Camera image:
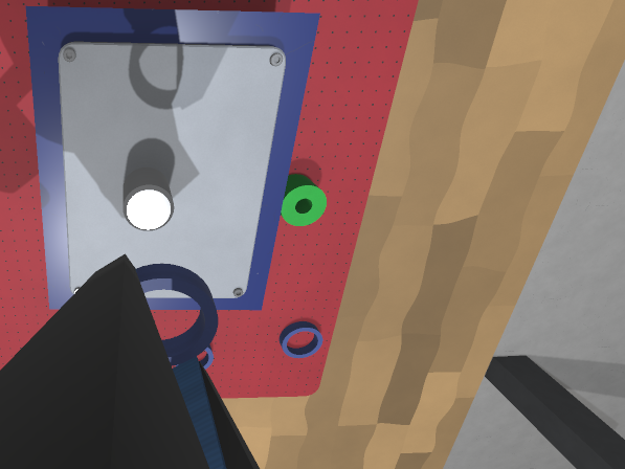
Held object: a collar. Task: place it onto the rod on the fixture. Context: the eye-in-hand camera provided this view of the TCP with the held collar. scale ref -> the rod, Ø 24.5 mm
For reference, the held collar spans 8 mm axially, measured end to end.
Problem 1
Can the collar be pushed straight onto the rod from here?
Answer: Not yet. Move the collar 0.9 mm right. Then slide it straight on.
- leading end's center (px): (159, 308)
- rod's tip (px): (148, 210)
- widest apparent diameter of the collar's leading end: 108 px
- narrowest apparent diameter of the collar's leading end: 85 px
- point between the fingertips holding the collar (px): (153, 321)
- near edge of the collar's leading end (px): (153, 263)
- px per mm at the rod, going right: 2.1
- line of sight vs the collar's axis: 39°
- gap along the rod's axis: 71.0 mm
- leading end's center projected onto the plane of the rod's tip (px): (146, 211)
